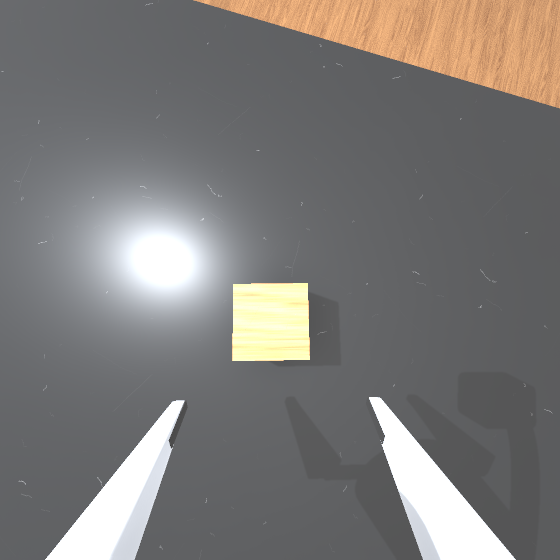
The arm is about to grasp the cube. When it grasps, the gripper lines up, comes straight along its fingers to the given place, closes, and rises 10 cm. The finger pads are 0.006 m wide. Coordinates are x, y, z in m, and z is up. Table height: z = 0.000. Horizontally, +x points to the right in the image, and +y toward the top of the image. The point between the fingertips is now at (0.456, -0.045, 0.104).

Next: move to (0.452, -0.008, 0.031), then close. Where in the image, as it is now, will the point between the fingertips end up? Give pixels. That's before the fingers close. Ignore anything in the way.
(273, 323)

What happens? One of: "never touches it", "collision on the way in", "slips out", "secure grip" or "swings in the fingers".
secure grip

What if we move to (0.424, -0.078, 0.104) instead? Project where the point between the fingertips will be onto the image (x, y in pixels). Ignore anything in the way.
(216, 468)

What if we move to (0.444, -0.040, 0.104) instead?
(256, 391)

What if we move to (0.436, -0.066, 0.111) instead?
(237, 450)

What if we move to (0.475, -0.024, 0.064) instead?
(303, 348)
